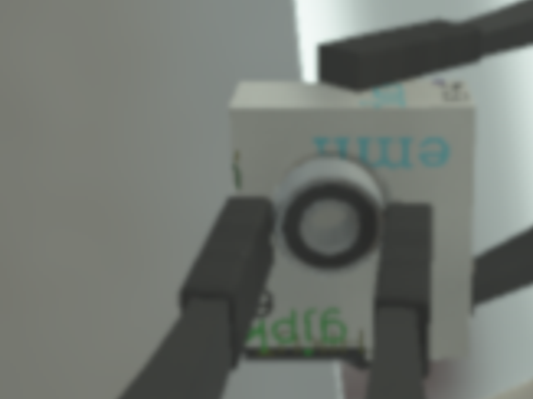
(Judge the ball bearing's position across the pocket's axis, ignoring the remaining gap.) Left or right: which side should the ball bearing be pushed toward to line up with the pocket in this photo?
right
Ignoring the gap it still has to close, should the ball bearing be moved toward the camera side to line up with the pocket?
No
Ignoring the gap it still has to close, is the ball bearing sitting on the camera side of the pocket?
Yes
